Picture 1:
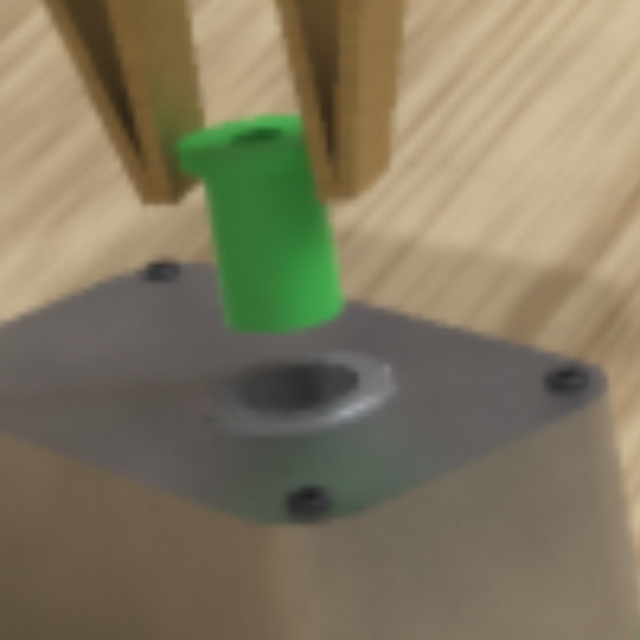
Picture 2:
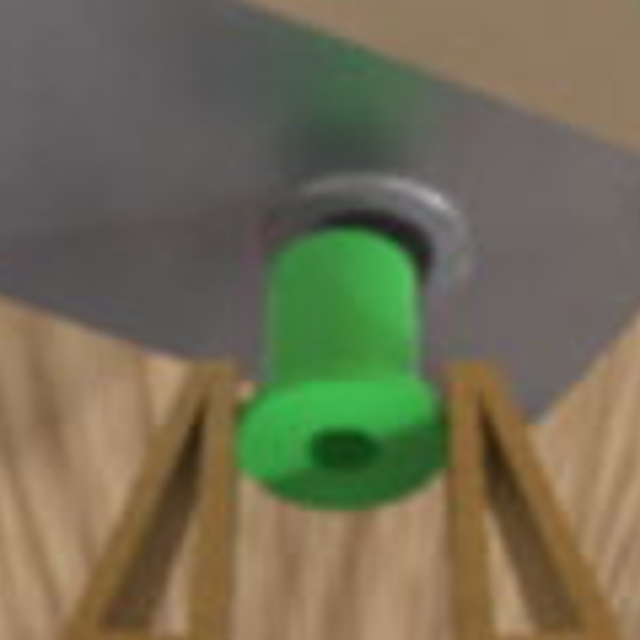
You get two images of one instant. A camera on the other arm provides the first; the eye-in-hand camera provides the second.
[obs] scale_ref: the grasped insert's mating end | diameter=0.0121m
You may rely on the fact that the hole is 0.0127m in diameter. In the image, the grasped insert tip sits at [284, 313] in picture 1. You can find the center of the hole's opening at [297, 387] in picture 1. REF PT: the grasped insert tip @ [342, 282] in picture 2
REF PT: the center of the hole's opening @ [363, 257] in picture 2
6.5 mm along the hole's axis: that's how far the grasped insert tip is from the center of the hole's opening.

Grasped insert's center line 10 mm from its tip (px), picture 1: [269, 219]
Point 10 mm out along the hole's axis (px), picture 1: [280, 294]
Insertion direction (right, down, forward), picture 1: [0.20, 0.95, 0.24]
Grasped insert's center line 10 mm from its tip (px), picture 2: [342, 367]
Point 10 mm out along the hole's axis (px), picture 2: [364, 341]
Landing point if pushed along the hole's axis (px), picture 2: [342, 228]
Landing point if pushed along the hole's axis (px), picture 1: [294, 372]

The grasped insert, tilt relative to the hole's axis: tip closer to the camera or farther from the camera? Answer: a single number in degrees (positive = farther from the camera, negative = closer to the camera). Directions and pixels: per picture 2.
3.0

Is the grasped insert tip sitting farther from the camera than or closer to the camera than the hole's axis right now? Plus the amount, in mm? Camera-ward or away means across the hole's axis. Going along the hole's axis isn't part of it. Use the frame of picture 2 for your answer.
3.8 mm closer

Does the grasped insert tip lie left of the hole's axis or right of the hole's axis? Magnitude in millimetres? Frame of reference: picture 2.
1.9 mm left

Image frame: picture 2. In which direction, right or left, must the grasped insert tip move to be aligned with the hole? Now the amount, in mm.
1.9 mm right
